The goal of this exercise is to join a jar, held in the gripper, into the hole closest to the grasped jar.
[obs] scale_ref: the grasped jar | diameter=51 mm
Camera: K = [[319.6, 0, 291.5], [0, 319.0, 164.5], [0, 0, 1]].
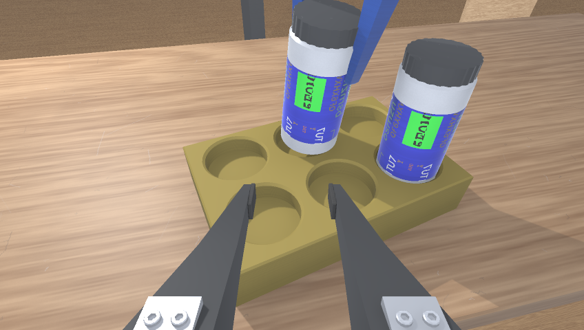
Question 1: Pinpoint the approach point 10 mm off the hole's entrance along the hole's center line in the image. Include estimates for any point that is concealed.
[304, 127]
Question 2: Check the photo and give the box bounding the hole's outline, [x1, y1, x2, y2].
[275, 119, 333, 155]
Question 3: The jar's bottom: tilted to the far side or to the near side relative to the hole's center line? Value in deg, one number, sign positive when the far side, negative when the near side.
5
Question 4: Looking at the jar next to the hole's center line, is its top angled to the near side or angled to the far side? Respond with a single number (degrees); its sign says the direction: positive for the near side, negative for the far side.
5
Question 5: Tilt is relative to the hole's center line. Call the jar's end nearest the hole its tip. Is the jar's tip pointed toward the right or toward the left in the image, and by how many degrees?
Toward the left, 5°
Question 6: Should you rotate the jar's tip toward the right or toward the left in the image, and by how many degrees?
Toward the right, 5°
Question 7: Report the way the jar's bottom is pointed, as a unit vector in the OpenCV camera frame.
[-0.09, 0.66, 0.74]
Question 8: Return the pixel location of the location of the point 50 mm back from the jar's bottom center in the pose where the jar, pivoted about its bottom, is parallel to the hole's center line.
[310, 86]
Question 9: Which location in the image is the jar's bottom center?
[308, 135]
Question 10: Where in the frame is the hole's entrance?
[304, 136]
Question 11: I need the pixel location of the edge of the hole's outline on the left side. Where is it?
[275, 135]
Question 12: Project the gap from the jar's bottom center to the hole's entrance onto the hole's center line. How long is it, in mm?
3.7 mm
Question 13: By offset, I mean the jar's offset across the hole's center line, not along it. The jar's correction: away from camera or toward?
Away from the camera.
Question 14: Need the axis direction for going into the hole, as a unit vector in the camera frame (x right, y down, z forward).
[0.00, 0.73, 0.68]
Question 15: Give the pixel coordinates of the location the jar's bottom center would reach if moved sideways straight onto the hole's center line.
[304, 133]
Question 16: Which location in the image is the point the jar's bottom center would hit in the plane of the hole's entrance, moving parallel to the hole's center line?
[308, 139]
